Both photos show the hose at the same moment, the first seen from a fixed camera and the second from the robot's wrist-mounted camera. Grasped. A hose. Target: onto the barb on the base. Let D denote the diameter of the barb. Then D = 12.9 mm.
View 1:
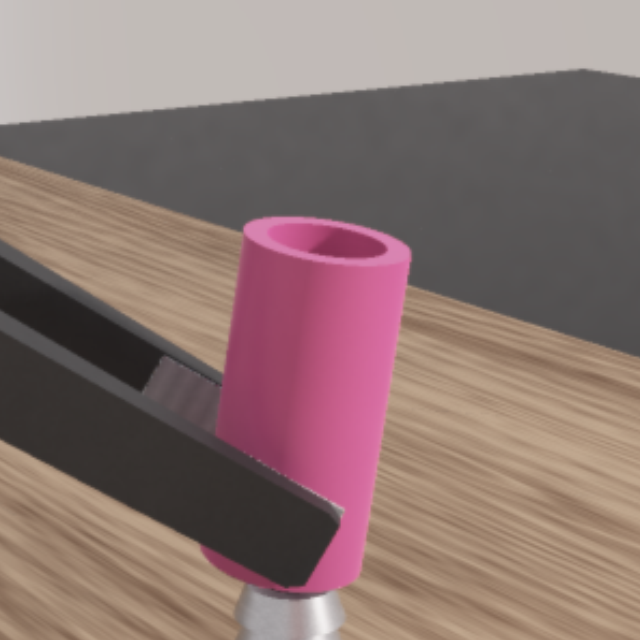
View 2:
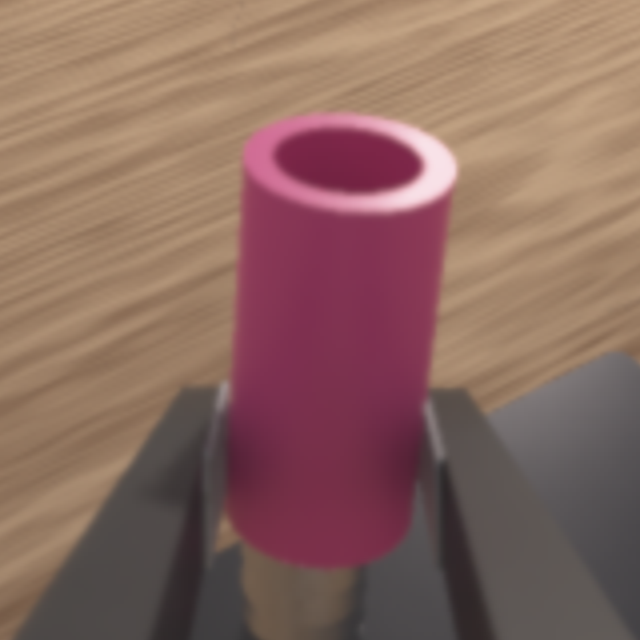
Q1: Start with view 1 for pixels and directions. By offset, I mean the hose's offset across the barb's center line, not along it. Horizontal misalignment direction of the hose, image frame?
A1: left

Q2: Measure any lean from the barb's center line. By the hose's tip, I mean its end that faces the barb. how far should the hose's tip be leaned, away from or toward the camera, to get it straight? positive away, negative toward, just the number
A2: -2.5°

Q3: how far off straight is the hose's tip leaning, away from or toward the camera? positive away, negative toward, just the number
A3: +2.5°

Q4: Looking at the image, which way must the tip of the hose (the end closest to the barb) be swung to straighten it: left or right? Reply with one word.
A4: right

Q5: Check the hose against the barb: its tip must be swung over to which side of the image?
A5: Right

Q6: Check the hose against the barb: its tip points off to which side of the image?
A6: Left

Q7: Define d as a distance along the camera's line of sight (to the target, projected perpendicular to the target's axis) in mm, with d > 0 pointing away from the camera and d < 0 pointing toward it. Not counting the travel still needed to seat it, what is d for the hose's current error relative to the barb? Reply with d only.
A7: -0.9

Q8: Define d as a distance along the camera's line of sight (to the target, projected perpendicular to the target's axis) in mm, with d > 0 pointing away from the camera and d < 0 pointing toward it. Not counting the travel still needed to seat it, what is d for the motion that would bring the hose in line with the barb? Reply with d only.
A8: 0.9

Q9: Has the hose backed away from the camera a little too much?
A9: No
